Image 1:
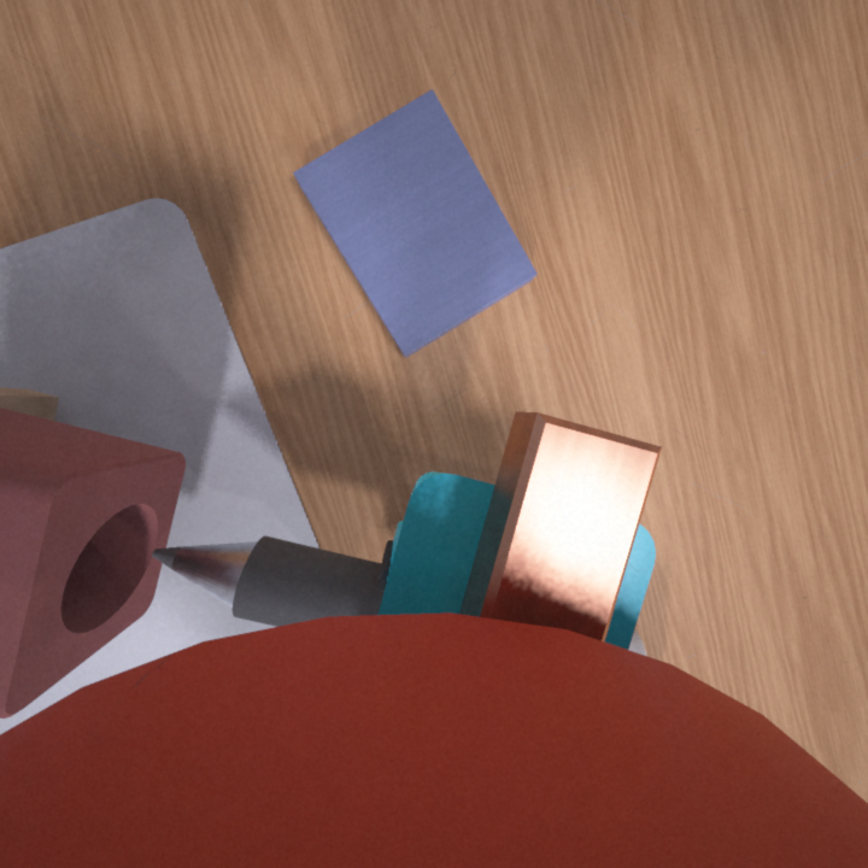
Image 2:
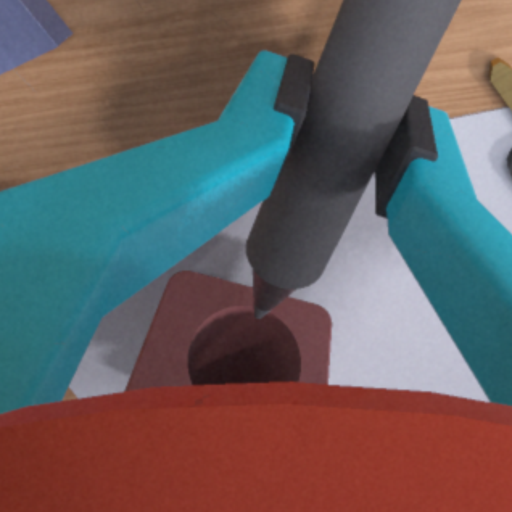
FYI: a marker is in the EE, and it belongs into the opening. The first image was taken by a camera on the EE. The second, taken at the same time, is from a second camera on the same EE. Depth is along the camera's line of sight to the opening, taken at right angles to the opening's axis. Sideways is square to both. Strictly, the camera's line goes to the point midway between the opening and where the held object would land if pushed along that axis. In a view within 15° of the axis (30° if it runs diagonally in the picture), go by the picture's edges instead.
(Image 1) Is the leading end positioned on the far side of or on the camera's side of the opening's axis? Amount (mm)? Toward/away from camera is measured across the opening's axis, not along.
8.5 mm to the far side
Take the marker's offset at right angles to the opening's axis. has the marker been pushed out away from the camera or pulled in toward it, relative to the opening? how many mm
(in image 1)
pushed out away from the camera, 8.5 mm
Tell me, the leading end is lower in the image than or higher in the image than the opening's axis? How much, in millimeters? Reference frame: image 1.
4.0 mm higher
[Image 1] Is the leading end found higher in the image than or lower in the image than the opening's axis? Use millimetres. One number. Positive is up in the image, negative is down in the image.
+4.0
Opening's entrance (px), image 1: x=116, y=565
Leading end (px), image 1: x=154, y=552
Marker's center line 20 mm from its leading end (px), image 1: x=242, y=572
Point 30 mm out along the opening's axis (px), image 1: x=262, y=598
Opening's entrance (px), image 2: x=246, y=358
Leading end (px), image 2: x=258, y=315
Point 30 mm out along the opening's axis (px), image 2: x=287, y=269
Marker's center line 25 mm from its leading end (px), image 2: x=290, y=243
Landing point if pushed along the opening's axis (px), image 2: x=255, y=320
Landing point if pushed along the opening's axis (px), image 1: x=146, y=550
